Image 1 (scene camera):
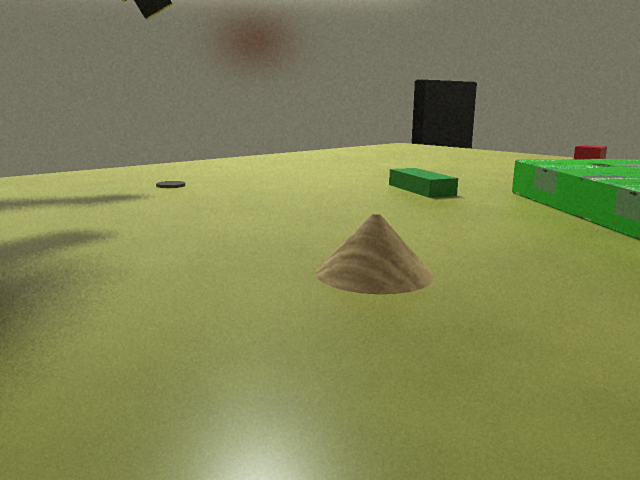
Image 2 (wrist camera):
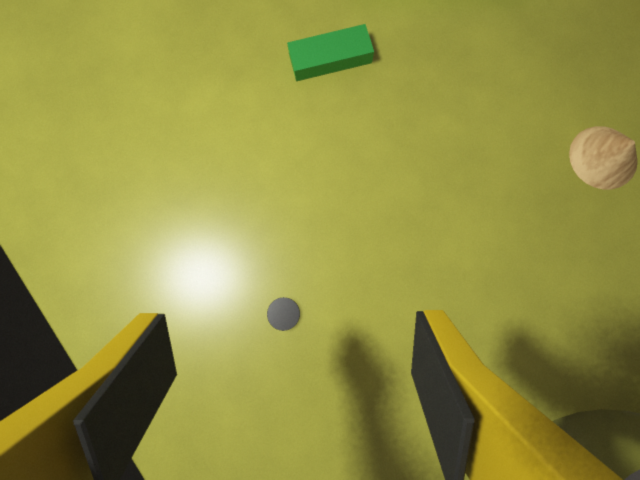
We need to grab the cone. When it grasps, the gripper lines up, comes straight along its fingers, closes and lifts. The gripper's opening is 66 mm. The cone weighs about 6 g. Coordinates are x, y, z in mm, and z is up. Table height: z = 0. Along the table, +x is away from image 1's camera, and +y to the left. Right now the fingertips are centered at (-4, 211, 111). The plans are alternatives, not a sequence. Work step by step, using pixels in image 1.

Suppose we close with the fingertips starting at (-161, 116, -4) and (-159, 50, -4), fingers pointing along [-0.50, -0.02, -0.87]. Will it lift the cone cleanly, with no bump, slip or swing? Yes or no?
Open fingertips: (305, 276) and (483, 276)
Their height above the table: -4 mm
Way in: a finger hits the table at (489, 254).
Answer: No

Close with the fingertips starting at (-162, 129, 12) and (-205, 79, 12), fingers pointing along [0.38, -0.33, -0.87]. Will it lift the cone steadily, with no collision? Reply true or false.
Open fingertips: (269, 233) and (433, 272)
Their height above the table: 12 mm
Way in: clear.
Between the pads: nothing. They close 3 mm short of it.
Answer: false
